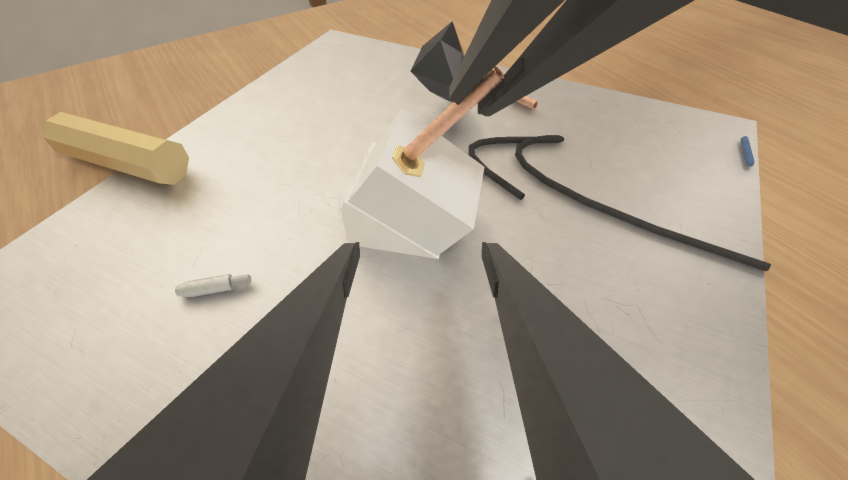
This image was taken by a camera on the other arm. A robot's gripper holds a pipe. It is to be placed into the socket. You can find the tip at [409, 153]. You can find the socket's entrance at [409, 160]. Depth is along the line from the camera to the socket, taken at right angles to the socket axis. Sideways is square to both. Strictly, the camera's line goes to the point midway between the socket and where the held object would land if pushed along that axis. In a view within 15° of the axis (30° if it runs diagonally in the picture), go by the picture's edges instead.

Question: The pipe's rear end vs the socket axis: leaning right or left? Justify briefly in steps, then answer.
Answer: Tip at [409, 153]
50 mm back along its center line: [473, 94]
If it were straight, that would be at [465, 89]
The difference has a component of 9.3 px right
At about 2.13 px/mm, that's 9.3 / 2.13 = 4.4 mm
Its rear end leans asin(4.4 / 50) = 5° that way, so its tip points left
=> Right

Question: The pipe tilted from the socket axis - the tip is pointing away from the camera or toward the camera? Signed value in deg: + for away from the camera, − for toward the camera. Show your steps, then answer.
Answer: If it were straight, the pipe would be seen about 53° from end-on
It's seen about 56° from end-on
Its rear end leans 56 - 53 = 3° away from the camera, so its tip points toward the camera
=> -3

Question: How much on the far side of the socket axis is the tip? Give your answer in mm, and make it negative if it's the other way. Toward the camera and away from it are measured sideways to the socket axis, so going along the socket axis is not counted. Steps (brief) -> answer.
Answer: Tip at [409, 153], socket at [409, 160]
Gap along the axis ≈ 0.6 mm
Pushed straight in, it lands at [409, 154]
Its miss has a component of 4.0 px away from the camera
Scale that way ≈ 1.11 px/mm
Offset = 4.0 / 1.11 = 3.6 mm
=> 3.6
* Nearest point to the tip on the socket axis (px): [410, 159]
